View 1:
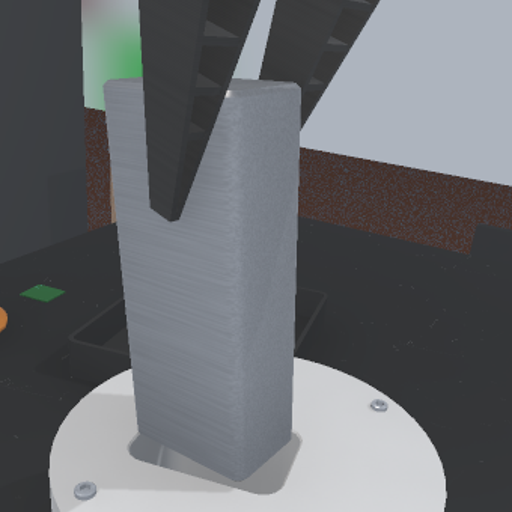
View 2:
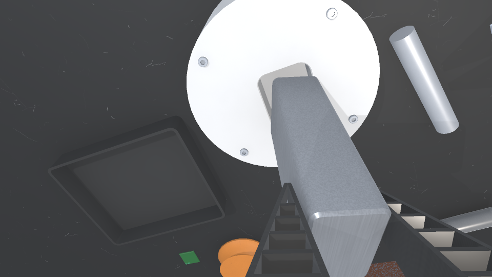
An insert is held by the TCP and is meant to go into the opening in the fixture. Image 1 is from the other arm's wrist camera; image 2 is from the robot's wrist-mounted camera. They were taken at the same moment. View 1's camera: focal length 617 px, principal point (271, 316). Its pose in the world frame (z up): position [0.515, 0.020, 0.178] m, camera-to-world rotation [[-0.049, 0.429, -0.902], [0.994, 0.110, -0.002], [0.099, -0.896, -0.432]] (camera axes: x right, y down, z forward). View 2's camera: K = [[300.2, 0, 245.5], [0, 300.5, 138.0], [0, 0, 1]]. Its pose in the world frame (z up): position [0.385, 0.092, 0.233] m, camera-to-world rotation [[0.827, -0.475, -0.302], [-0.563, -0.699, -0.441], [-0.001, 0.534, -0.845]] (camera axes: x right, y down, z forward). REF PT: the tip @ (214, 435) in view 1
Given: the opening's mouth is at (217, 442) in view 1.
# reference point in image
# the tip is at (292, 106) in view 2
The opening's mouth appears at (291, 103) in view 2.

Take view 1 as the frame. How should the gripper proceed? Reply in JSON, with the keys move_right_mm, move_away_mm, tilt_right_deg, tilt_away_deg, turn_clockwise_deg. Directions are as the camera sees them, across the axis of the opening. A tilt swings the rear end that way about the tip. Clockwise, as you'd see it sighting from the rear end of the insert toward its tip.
{"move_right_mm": 1.2, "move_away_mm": -0.4, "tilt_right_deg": 5, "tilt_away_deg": 0, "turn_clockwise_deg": -19}
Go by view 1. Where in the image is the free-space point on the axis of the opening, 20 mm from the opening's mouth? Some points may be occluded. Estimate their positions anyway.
(221, 387)
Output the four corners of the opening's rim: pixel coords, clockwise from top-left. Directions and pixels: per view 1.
(169, 397), (304, 432), (276, 498), (121, 453)
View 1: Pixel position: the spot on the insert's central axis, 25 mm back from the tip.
(211, 364)
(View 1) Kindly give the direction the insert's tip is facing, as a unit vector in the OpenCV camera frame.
[-0.01, 0.90, 0.43]
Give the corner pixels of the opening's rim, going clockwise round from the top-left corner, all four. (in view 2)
(255, 78), (307, 60), (325, 126), (278, 140)
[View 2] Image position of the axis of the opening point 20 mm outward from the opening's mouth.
(296, 118)
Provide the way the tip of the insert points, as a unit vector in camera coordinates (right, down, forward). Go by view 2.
[-0.05, -0.60, 0.80]
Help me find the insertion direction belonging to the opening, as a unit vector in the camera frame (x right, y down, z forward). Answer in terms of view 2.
[0.00, -0.53, 0.85]
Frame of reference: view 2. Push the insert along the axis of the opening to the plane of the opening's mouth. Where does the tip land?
(292, 105)
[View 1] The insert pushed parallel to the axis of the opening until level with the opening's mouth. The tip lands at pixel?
(213, 441)
